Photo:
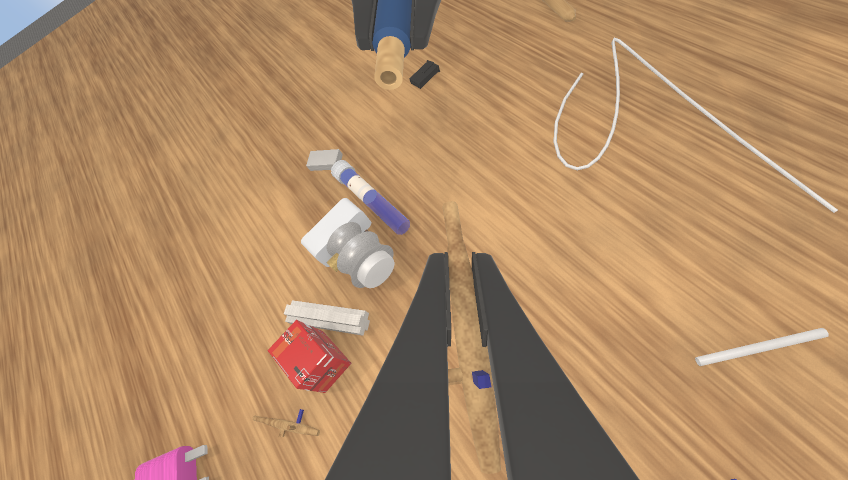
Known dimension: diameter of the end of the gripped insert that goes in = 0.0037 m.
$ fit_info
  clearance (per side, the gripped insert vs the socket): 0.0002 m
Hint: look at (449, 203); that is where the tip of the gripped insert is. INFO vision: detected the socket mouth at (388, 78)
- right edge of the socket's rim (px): (396, 78)
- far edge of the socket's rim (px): (388, 84)
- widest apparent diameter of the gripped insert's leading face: 12 px
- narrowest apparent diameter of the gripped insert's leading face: 4 px
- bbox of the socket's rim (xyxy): [380, 71, 396, 84]
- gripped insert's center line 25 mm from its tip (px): (465, 307)
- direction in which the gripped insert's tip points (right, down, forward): [-0.13, -0.96, 0.25]
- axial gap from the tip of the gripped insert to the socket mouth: 29.3 mm
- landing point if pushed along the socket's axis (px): (448, 115)

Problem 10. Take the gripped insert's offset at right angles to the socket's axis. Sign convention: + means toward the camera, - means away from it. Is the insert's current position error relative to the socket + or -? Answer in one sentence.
The error is -.

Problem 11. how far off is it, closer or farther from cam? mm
farther, 11.3 mm

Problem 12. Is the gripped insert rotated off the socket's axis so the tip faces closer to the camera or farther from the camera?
closer

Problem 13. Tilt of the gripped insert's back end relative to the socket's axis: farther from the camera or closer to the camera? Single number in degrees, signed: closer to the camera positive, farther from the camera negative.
-13.9

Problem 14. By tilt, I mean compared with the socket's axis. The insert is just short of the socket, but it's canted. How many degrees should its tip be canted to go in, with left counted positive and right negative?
-9.0°

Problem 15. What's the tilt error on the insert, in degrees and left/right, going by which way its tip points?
9.0° left
